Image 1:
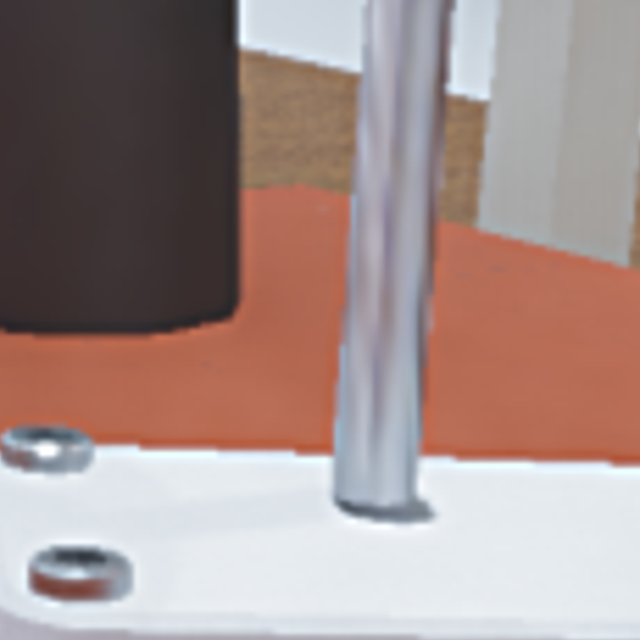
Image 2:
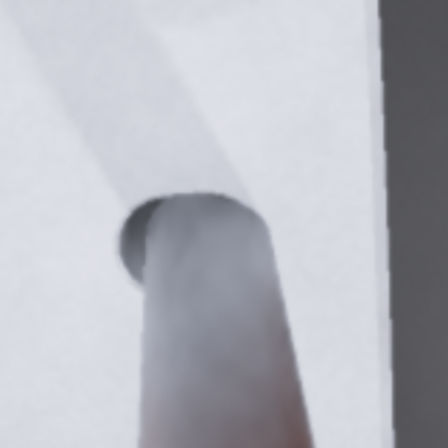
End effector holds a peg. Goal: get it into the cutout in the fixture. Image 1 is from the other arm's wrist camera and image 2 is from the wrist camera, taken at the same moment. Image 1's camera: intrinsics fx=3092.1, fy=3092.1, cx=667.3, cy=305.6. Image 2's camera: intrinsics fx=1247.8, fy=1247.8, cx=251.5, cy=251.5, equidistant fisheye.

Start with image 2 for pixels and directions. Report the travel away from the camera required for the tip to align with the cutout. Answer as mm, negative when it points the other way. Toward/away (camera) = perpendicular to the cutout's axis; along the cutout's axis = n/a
+1

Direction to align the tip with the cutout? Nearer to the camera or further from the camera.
further

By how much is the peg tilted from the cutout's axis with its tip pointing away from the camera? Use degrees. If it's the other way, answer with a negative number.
+1

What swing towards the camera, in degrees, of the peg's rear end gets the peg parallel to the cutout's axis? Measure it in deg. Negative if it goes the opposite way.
-1

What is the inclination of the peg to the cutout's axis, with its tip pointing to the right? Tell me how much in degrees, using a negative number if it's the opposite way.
-4

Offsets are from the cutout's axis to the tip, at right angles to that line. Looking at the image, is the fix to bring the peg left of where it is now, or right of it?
The fix is to bring it left.

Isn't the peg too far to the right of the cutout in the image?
Yes

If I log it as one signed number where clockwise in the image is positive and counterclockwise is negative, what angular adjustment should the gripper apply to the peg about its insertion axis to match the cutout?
-20°

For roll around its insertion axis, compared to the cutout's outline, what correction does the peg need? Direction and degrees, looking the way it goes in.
Counterclockwise 20°
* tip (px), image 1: (373, 492)
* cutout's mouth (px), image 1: (385, 504)
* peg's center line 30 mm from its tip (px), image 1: (404, 93)
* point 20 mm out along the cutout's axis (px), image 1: (409, 241)
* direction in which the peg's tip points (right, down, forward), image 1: [-0.09, 0.99, 0.14]
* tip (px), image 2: (209, 239)
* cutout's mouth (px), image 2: (189, 247)
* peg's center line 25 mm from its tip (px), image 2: (224, 419)
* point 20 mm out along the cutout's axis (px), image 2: (171, 384)
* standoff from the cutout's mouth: 0 mm
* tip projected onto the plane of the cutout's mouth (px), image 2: (209, 237)
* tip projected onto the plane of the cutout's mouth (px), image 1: (373, 498)
